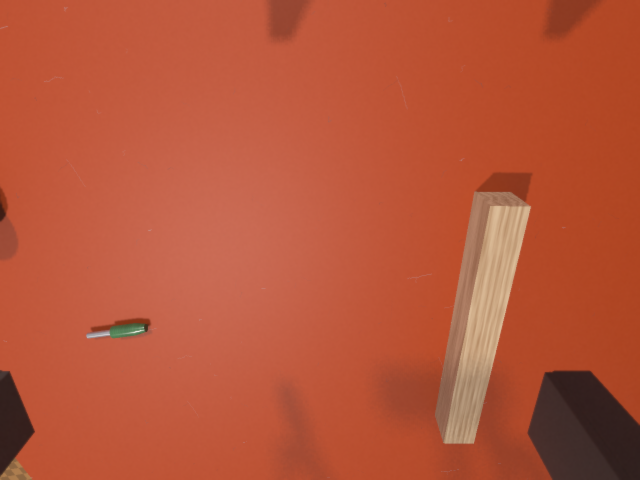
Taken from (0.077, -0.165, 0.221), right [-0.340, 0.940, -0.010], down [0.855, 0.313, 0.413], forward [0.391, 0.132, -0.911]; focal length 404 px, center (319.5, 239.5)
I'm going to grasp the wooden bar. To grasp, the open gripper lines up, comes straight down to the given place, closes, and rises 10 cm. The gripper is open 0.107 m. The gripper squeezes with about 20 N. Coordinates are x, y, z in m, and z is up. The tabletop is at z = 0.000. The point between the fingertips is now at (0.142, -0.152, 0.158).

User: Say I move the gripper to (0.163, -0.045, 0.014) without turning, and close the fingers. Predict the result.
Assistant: It's held firmly, and lifts cleanly.

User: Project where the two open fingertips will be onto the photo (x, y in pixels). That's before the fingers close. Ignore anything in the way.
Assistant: (374, 283) and (557, 283)

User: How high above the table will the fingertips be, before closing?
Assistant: 0.014 m
